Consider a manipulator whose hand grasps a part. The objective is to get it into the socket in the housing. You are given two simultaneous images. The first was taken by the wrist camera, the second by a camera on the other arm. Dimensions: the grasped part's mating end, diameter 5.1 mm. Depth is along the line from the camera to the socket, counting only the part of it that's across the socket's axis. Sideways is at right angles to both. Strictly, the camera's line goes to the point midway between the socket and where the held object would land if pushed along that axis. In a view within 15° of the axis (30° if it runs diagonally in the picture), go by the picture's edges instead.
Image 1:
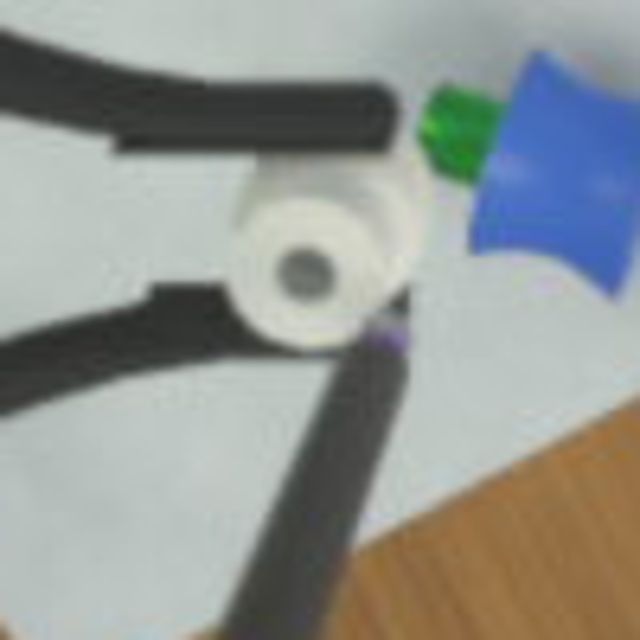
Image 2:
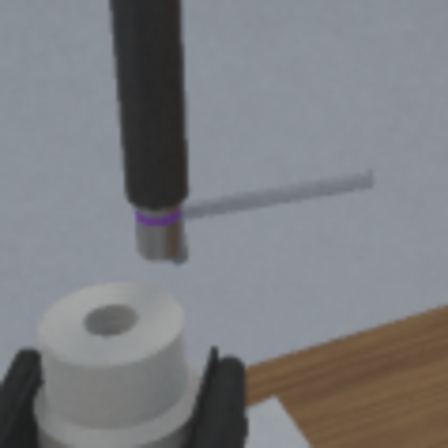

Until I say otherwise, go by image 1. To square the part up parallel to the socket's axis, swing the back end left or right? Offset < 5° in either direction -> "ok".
ok
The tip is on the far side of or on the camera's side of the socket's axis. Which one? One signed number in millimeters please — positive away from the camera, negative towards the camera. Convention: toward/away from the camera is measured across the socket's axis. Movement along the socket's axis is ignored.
0.7
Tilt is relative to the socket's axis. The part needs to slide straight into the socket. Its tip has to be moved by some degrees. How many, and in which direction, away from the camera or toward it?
2.5 degrees, away from the camera.
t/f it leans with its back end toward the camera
false
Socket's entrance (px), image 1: (306, 275)
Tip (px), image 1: (387, 332)
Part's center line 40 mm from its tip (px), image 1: (296, 563)
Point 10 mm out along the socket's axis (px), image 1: (286, 319)
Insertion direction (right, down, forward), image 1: [-0.02, -0.38, 0.93]
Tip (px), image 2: (160, 250)
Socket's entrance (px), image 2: (110, 320)
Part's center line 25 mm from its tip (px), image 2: (148, 44)
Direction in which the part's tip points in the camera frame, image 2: [-0.05, 0.86, 0.50]
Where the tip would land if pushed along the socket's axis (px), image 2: (163, 280)
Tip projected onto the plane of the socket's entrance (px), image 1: (393, 315)
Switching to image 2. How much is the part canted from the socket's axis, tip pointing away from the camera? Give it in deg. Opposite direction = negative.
2.4
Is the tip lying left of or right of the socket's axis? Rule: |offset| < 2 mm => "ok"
Right
